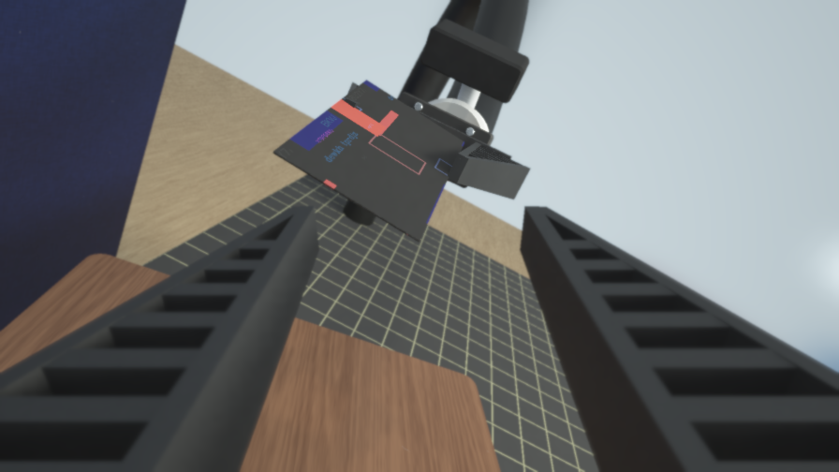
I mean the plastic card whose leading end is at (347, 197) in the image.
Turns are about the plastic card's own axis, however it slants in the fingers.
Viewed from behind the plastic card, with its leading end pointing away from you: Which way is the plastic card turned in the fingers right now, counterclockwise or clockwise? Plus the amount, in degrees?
counterclockwise, 9°
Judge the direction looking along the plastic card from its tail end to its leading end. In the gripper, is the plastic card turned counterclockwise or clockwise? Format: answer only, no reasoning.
counterclockwise
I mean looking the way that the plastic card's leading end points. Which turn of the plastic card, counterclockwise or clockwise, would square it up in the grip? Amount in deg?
clockwise, 9°
